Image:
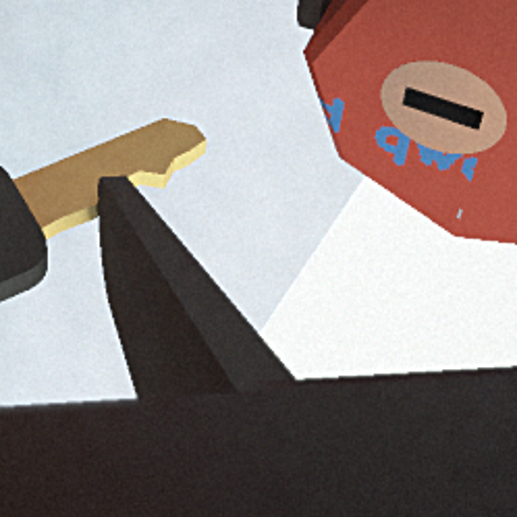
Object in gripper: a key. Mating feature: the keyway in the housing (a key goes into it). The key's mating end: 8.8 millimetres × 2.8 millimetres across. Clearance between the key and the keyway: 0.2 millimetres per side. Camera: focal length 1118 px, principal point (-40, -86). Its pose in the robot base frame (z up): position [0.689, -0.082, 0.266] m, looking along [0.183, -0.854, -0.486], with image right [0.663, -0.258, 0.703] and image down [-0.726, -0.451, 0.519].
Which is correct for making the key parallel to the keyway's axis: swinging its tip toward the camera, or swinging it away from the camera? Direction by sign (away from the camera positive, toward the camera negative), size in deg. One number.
10

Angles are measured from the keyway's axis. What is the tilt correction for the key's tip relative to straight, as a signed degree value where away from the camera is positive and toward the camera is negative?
+10°

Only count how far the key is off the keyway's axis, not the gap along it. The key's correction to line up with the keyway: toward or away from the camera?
Toward

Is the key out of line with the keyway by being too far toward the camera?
No

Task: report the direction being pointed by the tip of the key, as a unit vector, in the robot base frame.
[0.88, -0.32, 0.36]

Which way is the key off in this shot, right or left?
It's off to the left.

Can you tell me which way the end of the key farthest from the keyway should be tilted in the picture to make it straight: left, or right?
Right

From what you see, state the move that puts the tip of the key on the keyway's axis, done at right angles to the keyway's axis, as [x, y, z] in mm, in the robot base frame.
[11.1, 8.9, 24.0]

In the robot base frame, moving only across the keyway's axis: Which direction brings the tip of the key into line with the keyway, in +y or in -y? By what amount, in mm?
+y, 8.9 mm
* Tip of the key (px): (200, 139)
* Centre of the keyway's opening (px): (442, 108)
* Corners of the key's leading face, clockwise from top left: (195, 125), (206, 138), (205, 152), (195, 139)
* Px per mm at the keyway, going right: 8.8
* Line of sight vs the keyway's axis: 43 degrees
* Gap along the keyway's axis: 11.7 mm
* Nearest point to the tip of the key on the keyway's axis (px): (417, 171)
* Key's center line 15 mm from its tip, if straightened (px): (153, 218)
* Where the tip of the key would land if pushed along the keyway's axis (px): (233, 84)
